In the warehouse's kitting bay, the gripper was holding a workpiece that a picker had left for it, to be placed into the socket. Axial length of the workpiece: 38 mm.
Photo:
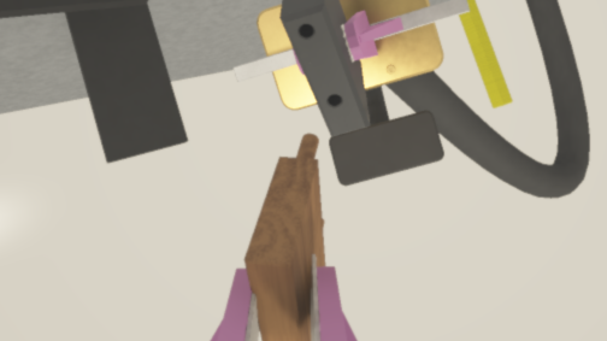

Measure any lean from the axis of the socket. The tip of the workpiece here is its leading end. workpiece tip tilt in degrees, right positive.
10
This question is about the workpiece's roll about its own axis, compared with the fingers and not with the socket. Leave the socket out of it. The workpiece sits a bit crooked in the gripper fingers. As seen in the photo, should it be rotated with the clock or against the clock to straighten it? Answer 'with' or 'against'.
with
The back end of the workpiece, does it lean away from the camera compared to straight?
Yes
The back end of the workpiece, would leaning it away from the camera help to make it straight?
No
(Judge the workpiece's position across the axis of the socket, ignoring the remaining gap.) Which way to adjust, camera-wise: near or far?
Near.
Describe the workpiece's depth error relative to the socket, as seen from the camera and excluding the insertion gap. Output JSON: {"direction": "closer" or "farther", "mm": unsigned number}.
{"direction": "farther", "mm": 1.8}
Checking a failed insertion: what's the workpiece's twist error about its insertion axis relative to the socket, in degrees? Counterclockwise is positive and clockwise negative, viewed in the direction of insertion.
-17°
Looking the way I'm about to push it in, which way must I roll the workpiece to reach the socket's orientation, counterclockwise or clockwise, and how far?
Counterclockwise, 17°.
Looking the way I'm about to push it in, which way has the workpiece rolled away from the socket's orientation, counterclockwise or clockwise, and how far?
Clockwise, 17°.
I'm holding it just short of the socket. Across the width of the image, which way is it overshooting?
To the left.
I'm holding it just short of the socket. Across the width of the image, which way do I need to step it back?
To the right.
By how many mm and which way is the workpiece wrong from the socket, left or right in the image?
1.9 mm left
